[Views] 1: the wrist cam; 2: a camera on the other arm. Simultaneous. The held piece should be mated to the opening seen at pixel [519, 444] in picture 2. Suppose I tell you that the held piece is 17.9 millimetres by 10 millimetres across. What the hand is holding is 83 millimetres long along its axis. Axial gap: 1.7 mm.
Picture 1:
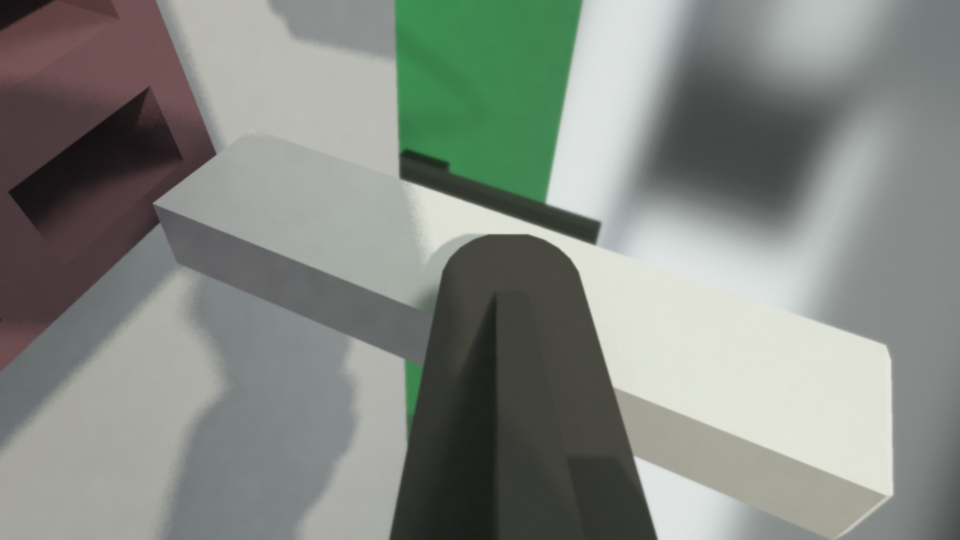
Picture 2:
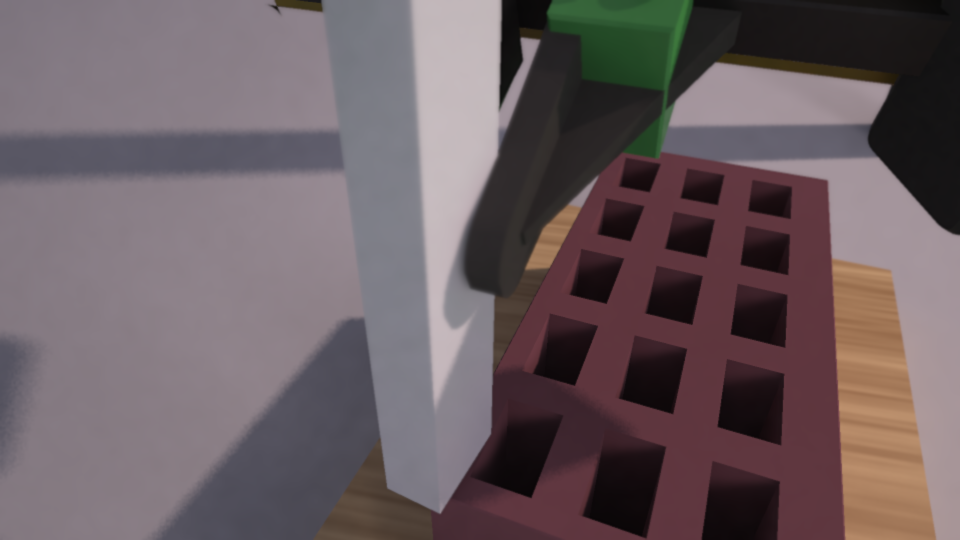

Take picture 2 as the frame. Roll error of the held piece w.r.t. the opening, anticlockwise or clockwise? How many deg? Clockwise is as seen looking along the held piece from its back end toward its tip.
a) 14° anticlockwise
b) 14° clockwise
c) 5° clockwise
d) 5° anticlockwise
c

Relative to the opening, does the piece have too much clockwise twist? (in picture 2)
Yes.

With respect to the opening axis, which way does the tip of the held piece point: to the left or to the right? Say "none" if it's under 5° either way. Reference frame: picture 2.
none

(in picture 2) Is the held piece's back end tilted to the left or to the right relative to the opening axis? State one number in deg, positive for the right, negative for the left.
0

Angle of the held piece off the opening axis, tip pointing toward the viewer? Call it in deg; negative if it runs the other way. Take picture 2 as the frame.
0

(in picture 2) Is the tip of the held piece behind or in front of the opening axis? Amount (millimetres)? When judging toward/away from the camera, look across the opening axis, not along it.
In front, 5.2 mm

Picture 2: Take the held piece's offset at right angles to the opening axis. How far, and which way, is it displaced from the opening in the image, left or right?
13.6 mm left

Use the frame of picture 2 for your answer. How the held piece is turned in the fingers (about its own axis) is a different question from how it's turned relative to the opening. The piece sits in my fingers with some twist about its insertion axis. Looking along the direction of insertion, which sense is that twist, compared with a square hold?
Clockwise

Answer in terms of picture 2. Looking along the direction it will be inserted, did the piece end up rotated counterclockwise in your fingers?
No
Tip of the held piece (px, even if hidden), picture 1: [209, 191]
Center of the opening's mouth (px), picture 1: [108, 174]
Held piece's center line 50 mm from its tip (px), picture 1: [563, 326]
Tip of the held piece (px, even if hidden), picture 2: [441, 463]
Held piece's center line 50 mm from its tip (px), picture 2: [429, 215]
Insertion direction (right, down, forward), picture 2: [0.00, 0.80, 0.60]
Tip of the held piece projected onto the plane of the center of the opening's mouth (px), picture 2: [441, 469]
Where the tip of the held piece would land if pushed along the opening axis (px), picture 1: [199, 187]

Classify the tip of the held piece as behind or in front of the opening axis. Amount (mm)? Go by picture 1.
Behind, 14.4 mm
